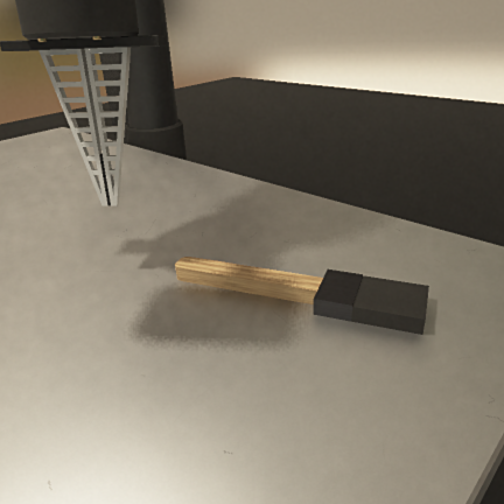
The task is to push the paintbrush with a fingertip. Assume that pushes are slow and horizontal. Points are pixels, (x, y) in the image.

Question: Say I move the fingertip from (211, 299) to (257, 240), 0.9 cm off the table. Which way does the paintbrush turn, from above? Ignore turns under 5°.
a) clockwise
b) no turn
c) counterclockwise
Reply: a
